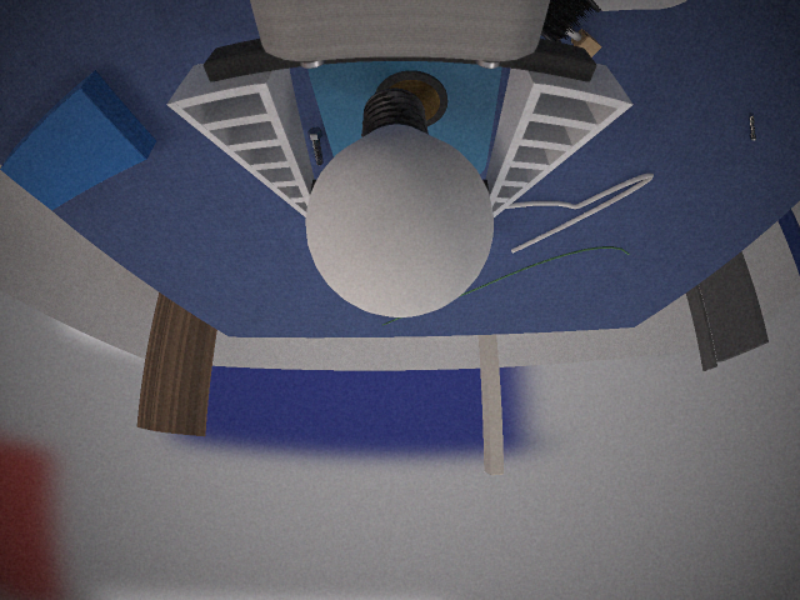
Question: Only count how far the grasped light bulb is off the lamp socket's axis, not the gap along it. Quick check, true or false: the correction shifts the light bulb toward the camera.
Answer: False
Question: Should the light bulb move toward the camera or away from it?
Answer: away
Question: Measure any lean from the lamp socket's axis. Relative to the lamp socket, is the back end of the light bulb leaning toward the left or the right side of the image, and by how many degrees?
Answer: Toward the right side, 2 degrees
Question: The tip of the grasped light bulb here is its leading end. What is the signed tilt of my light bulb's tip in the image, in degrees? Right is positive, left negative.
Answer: -2°
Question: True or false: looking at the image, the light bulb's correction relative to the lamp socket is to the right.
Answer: True
